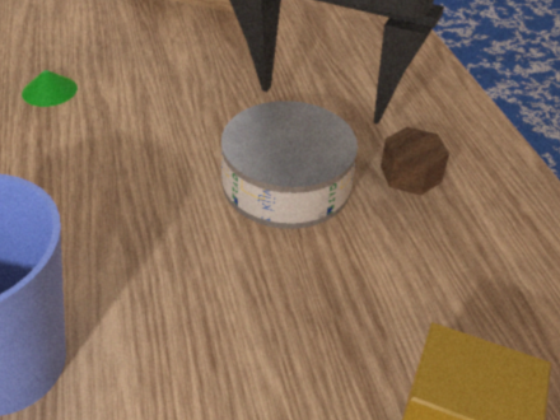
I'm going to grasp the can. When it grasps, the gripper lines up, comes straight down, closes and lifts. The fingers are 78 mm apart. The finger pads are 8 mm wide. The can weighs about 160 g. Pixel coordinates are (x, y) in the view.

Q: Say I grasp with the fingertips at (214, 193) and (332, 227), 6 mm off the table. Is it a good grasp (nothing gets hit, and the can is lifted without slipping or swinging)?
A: No.
